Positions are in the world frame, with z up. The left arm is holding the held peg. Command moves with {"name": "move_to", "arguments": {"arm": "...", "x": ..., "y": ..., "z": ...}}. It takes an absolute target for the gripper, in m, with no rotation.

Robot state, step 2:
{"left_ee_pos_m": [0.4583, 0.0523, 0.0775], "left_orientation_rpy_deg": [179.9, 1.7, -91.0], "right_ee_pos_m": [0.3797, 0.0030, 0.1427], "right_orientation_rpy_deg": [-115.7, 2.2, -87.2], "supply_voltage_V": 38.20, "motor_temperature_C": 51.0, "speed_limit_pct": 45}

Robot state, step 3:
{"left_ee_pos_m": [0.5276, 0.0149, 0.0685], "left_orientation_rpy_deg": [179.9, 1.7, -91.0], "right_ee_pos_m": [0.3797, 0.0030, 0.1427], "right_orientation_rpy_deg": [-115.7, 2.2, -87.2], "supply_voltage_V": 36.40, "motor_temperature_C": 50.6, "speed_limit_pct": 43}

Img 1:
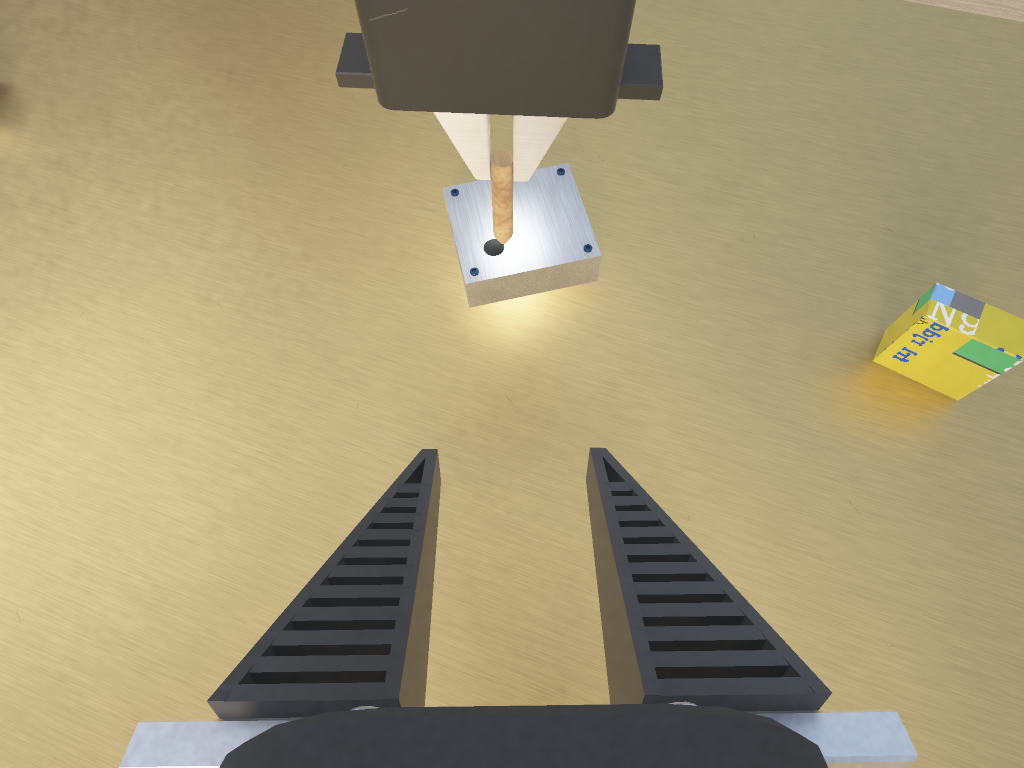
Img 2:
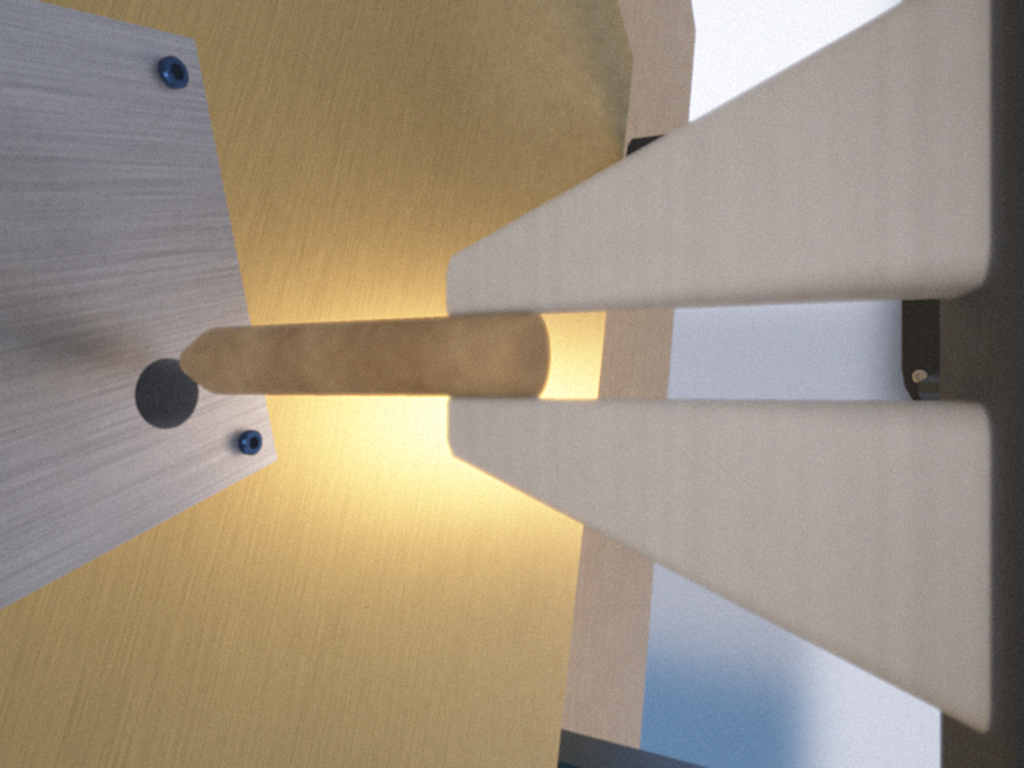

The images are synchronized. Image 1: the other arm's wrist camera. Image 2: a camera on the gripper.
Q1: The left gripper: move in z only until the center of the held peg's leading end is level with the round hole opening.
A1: {"name": "move_to", "arguments": {"arm": "left", "x": 0.5276, "y": 0.0149, "z": 0.0635}}
